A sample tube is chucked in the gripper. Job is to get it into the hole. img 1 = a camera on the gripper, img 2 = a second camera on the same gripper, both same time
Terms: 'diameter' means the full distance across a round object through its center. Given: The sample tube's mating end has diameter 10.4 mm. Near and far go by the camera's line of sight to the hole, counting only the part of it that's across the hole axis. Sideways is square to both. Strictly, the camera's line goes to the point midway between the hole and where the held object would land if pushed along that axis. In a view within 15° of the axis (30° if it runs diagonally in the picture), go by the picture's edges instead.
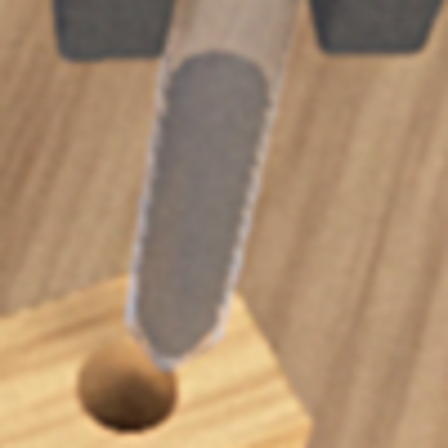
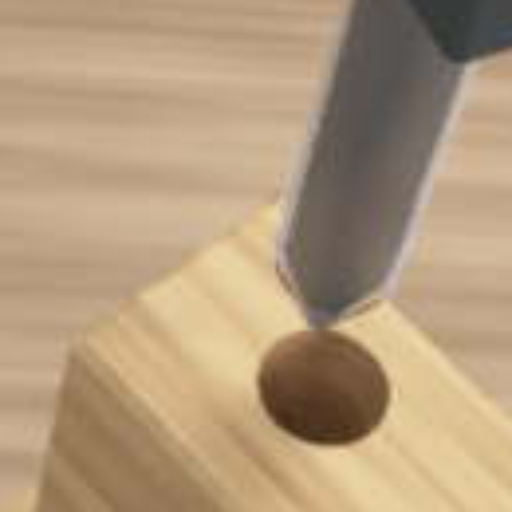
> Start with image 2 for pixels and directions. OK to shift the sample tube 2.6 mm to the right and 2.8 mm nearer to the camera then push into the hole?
Yes. It's already straight, so go ahead.
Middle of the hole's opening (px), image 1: (127, 388)
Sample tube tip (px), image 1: (167, 361)
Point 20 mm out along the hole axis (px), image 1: (142, 297)
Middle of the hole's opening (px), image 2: (323, 387)
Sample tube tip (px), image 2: (318, 316)
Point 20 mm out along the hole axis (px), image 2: (371, 270)
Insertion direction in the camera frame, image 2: [-0.04, 0.52, 0.85]
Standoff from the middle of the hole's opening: 6.1 mm
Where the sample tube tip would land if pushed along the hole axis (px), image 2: (305, 350)
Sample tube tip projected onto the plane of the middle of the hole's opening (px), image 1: (162, 387)
